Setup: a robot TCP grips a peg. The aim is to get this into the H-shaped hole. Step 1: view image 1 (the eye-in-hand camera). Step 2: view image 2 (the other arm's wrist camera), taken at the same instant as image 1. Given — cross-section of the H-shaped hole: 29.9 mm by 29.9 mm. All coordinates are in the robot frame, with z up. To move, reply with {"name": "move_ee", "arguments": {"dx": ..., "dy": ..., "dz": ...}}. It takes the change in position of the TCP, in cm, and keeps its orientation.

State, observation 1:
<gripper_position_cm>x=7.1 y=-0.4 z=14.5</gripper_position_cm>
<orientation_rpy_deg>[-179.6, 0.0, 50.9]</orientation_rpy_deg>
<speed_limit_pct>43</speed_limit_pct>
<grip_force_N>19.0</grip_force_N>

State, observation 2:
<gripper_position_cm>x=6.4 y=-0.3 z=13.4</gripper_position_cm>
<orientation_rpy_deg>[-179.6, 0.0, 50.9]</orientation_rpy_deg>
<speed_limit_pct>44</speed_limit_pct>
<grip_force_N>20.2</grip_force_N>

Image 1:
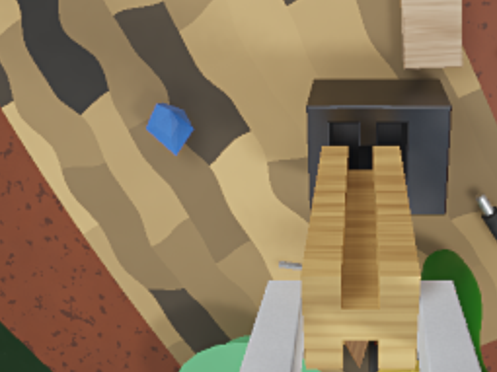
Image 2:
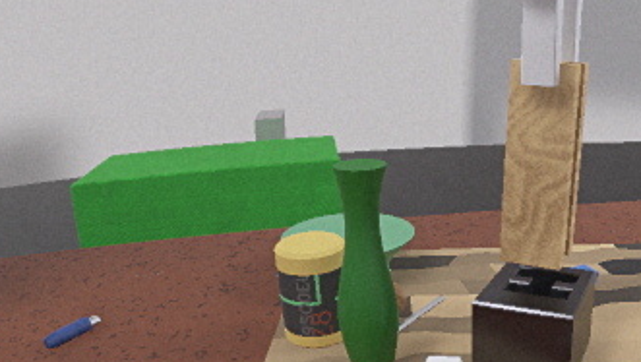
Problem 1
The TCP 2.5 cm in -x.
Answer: {"name": "move_ee", "arguments": {"dx": -2.5, "dy": 0.0, "dz": 0.0}}

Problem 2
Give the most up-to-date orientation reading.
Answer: [-179.6, 0.0, 50.9]
